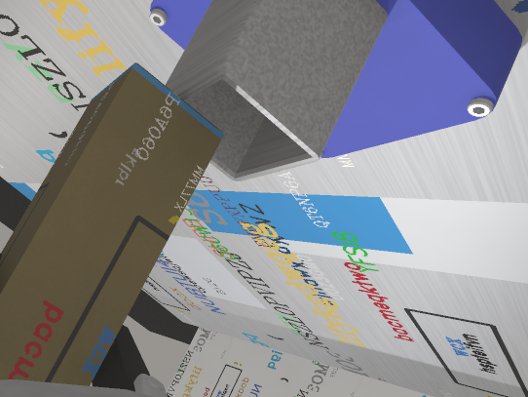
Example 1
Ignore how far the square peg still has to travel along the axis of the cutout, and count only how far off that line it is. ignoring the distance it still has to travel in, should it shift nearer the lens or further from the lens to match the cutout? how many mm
nearer the lens, 4.6 mm
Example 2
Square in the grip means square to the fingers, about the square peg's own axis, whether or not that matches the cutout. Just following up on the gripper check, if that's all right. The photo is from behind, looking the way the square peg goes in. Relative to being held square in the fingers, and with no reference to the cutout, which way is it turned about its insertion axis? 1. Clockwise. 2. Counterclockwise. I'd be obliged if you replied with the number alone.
1
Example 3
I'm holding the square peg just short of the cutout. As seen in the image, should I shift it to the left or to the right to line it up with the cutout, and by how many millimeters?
To the right, 21.4 mm
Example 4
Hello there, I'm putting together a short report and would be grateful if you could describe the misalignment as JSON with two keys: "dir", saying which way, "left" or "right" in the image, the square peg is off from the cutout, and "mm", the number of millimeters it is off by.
{"dir": "left", "mm": 21.4}
